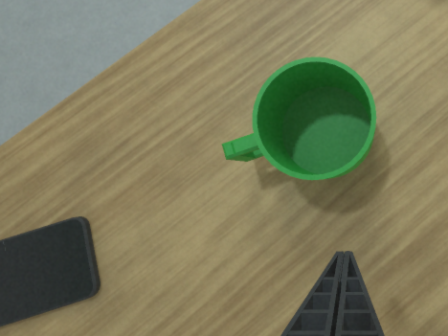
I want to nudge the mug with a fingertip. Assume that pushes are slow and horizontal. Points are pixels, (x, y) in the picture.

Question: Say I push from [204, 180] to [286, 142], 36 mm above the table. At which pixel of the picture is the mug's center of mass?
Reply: [315, 127]

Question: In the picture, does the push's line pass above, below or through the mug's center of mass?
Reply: Through it

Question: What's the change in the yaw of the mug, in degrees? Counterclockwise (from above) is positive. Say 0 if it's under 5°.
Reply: 0
